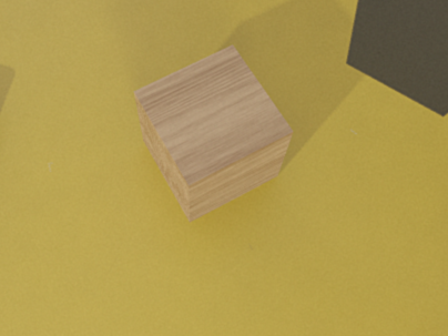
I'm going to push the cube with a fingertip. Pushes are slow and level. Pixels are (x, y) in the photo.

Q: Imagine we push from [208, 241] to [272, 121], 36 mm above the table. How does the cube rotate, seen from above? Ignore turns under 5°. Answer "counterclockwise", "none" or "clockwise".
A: counterclockwise
